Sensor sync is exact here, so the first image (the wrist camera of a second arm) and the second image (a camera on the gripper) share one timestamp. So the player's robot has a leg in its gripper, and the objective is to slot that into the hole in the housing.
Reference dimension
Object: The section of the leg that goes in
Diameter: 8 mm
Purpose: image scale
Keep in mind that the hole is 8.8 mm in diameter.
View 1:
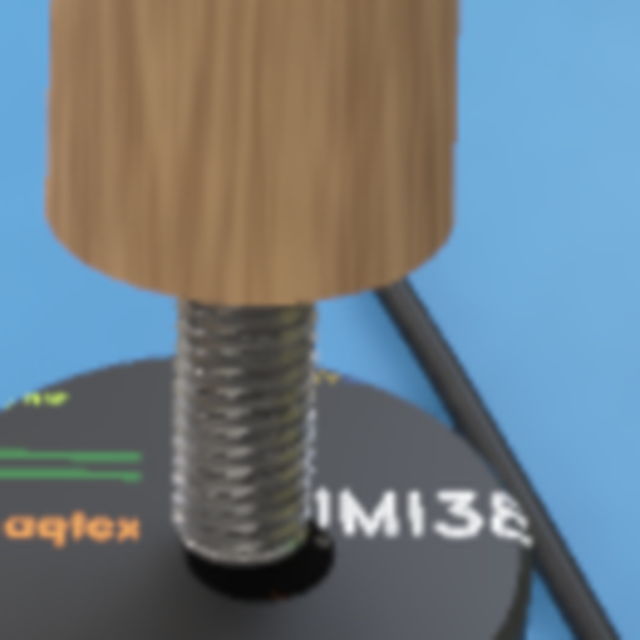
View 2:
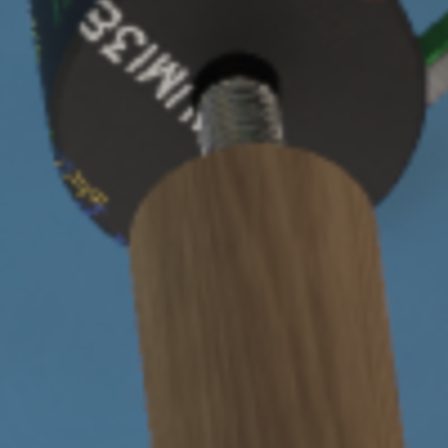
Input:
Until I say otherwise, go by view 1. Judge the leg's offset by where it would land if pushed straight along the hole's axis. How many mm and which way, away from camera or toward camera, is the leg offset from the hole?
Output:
0.9 mm away from the camera.

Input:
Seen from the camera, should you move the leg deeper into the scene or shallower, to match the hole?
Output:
Shallower

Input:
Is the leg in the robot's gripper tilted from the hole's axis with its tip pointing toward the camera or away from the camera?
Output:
toward

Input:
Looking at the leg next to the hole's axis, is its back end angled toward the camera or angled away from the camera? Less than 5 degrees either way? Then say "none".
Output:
away

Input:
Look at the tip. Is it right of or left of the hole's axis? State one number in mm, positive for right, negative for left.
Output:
-1.1

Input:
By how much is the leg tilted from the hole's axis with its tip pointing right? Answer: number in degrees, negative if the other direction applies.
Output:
0.0
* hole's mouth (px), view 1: (259, 551)
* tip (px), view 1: (241, 527)
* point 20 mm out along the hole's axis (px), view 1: (268, 266)
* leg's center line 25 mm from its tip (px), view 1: (251, 136)
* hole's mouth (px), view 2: (235, 92)
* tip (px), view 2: (237, 110)
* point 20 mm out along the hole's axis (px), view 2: (270, 205)
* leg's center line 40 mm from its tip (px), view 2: (271, 390)
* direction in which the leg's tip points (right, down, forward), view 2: [-0.10, -0.60, 0.79]
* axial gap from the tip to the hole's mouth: 1.0 mm
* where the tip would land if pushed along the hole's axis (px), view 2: (236, 104)
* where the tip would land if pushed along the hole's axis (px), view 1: (241, 540)

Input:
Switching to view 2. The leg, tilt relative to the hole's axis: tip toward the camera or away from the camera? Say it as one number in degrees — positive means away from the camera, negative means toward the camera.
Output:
-2.9

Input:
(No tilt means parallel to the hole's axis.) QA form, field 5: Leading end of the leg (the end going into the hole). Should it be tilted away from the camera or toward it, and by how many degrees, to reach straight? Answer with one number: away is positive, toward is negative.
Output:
2.9°

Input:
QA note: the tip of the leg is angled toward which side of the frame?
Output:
Right

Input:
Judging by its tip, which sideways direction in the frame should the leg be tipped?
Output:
Left
